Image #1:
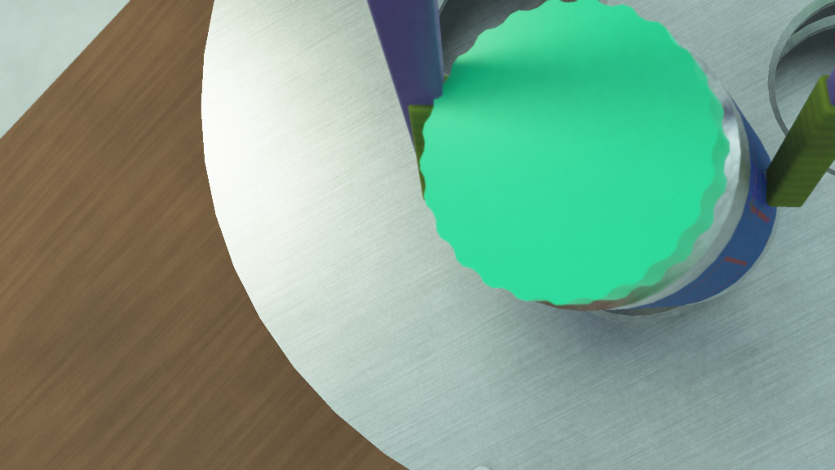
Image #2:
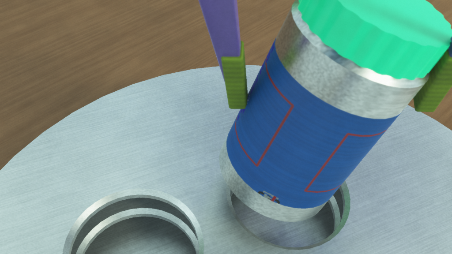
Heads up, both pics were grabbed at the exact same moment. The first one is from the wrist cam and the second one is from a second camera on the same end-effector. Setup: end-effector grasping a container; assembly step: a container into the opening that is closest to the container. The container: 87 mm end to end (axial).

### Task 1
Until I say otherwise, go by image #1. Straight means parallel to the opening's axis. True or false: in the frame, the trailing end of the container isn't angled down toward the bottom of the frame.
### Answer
False
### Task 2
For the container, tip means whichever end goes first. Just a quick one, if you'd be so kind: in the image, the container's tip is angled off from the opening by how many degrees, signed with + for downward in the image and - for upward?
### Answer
-7°
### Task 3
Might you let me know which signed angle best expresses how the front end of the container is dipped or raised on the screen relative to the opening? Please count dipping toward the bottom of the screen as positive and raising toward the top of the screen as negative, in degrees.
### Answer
-7°
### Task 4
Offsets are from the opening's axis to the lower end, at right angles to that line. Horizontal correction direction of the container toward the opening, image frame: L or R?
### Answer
L
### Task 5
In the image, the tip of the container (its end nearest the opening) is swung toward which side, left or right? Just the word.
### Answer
right
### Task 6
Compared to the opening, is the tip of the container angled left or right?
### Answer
Right.
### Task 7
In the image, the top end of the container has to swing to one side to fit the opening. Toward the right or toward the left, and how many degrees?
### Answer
Toward the right, 16°
